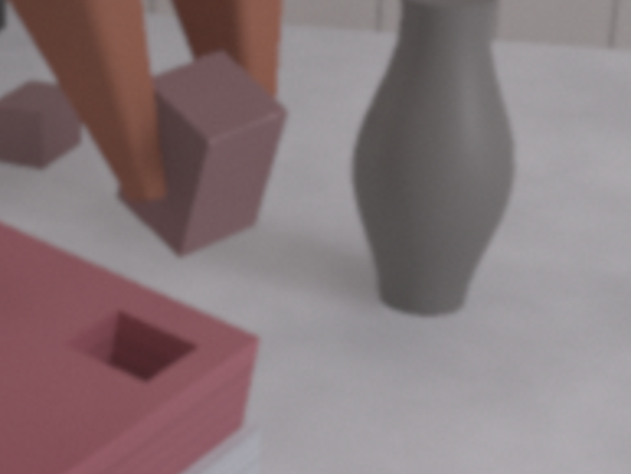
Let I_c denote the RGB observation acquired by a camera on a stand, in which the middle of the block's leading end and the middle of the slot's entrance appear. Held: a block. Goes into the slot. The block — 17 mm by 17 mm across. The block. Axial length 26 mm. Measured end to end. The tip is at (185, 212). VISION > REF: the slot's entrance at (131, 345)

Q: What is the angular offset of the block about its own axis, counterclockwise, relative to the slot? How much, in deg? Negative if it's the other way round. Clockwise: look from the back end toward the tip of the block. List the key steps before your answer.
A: Across its tip, its midline runs from (154, 181) to (217, 243)
Matched to the slot, that would run from (145, 186) to (226, 237)
So it's rolled about 15° clockwise
Answer: -15
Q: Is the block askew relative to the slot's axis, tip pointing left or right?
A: left
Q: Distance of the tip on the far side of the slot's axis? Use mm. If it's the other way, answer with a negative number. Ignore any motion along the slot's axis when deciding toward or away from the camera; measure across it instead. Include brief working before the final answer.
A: Tip at (185, 212), slot at (131, 345)
Gap along the axis ≈ 29.1 mm
Pushed straight in, it lands at (160, 358)
Its miss has a component of 8.6 px closer to the camera
Scale that way ≈ 2.85 px/mm
Offset = 8.6 / 2.85 = 3.0 mm
Answer: -3.0
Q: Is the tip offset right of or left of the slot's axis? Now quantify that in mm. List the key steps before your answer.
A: Tip at (185, 212), slot at (131, 345)
Gap along the axis ≈ 29.1 mm
Pushed straight in, it lands at (160, 358)
Its miss has a component of 30.7 px right
Scale that way ≈ 5.66 px/mm
Offset = 30.7 / 5.66 = 5.4 mm
Answer: 5.4 mm right
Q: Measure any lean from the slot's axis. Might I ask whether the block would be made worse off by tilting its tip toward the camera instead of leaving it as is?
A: No
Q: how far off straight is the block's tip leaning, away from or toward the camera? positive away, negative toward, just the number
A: +16°
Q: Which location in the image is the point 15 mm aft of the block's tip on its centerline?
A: (202, 145)
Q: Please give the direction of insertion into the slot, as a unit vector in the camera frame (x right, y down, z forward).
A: [-0.16, 0.85, 0.50]
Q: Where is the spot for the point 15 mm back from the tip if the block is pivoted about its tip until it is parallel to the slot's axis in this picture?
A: (199, 131)
